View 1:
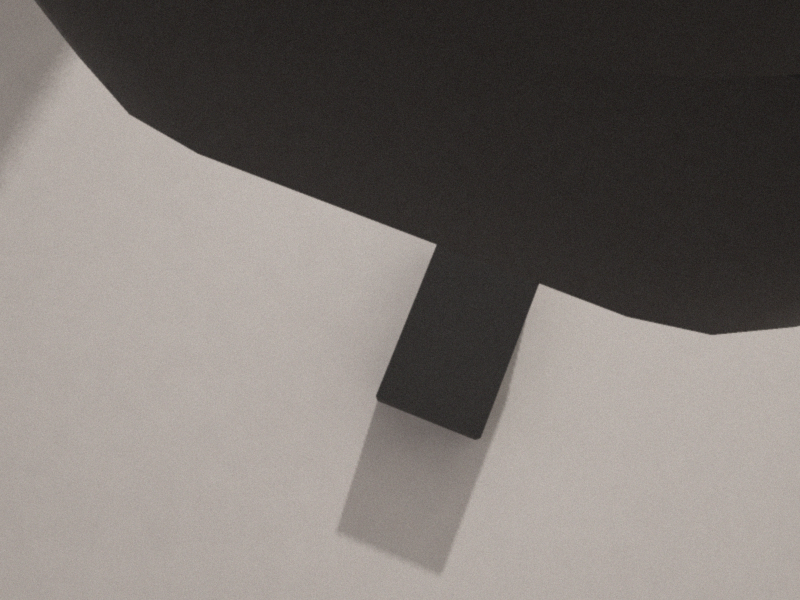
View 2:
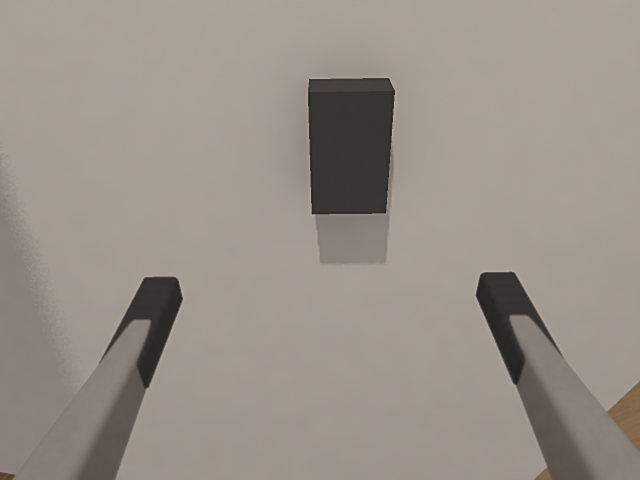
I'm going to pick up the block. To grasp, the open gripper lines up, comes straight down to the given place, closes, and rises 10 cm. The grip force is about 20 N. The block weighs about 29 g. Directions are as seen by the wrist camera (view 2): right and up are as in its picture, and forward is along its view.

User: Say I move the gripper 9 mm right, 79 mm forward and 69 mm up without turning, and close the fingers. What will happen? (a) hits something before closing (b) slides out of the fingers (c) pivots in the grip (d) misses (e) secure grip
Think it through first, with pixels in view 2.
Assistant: Open fingertips: [265, 95] and [432, 91]
Their height above the table: 8 mm
Way in: clear.
The fingers overlap it by 11 mm from their tips.
Width at the pads: 31 mm
Once gripped, the pads press on it head-on.
Weight: about 29 g
Center of mass: [348, 148], 22 mm horizontally from the middle of where it's gripped
The pads can hold that.
Answer: e
